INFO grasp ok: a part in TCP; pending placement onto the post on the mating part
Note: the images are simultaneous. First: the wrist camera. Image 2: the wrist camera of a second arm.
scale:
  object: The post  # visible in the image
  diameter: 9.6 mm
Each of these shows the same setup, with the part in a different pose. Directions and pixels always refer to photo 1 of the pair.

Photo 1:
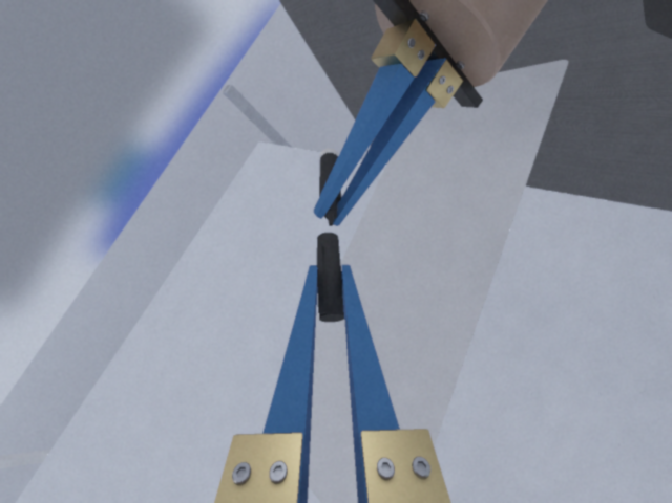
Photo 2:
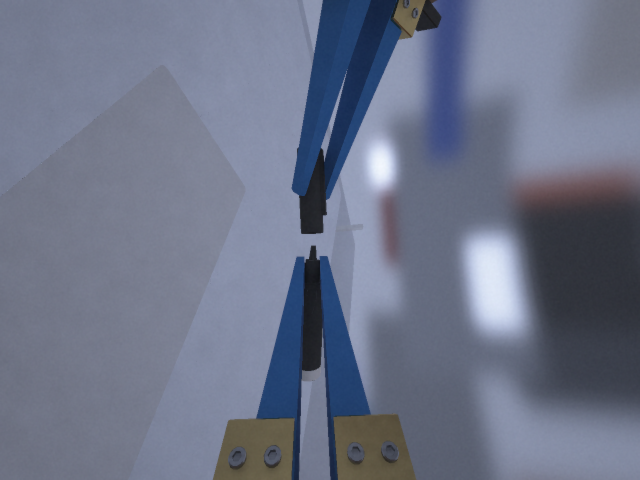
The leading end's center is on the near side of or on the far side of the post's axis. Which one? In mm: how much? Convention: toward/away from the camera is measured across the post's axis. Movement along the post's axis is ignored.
4 mm to the far side

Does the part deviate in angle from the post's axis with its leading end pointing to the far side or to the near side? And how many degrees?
7 degrees to the near side

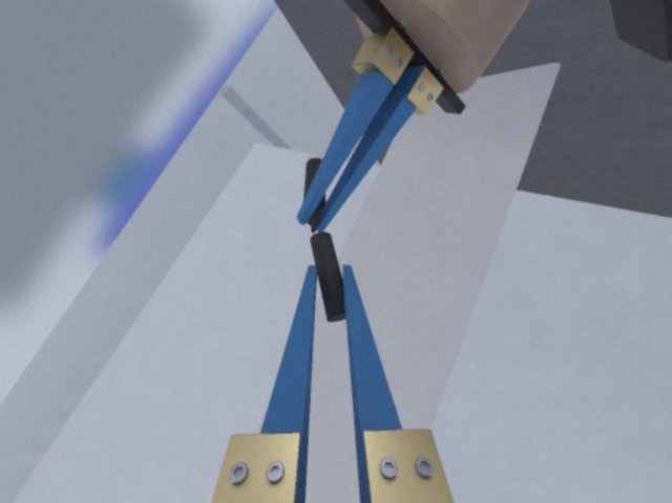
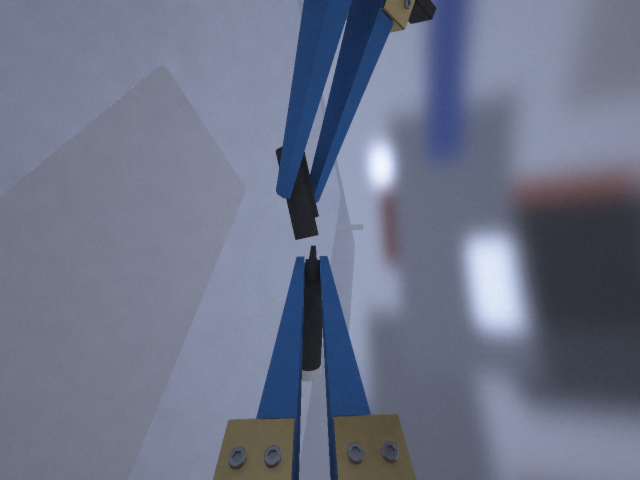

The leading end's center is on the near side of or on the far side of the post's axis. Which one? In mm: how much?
0 mm

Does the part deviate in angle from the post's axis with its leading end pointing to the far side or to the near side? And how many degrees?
9 degrees to the near side

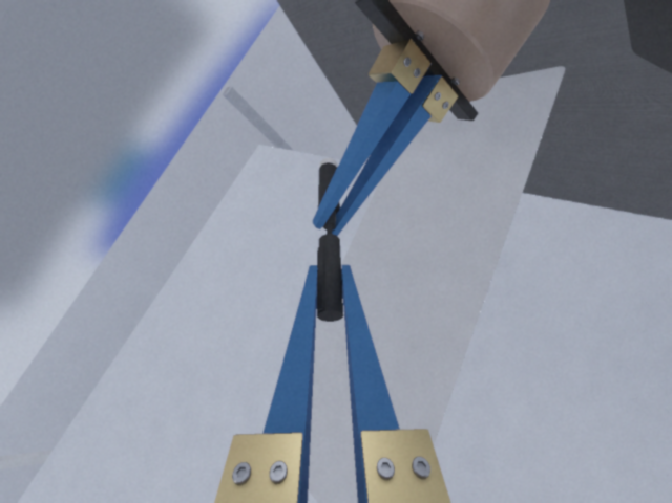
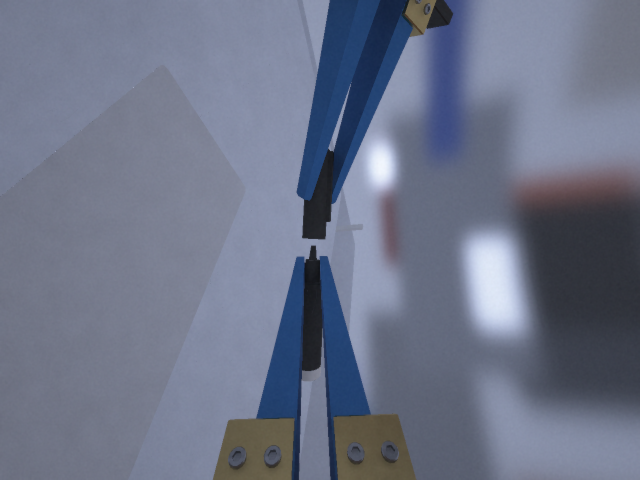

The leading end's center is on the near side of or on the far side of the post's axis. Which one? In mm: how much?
0 mm

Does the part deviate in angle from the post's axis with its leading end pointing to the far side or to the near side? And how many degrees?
0 degrees

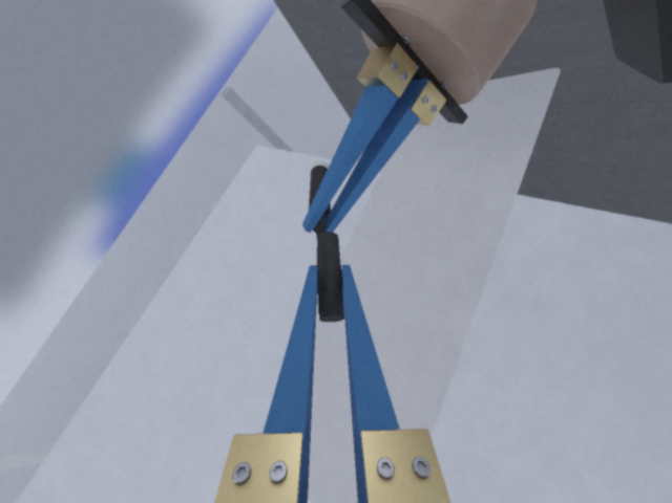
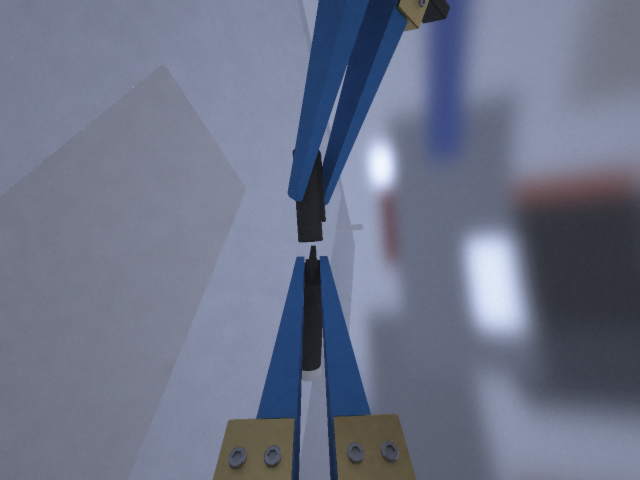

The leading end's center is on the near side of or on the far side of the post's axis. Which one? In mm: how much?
5 mm to the near side

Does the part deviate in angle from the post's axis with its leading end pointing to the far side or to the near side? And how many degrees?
8 degrees to the near side

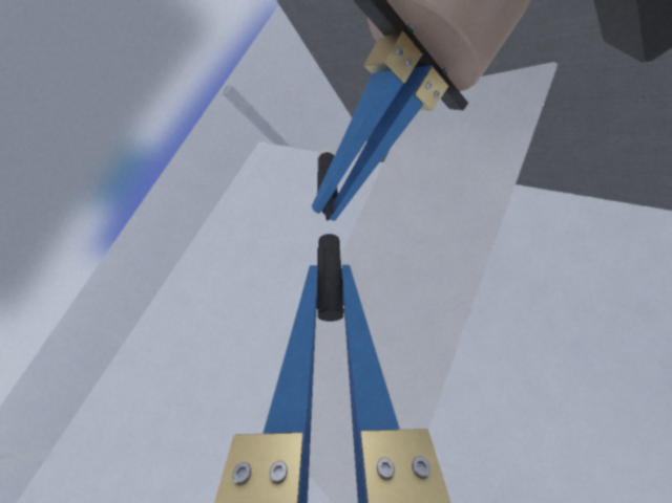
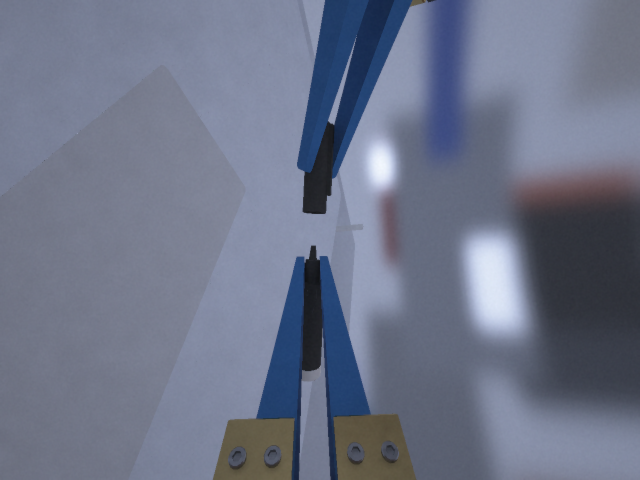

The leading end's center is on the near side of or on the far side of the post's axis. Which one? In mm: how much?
0 mm

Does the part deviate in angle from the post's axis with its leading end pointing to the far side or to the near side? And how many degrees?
0 degrees
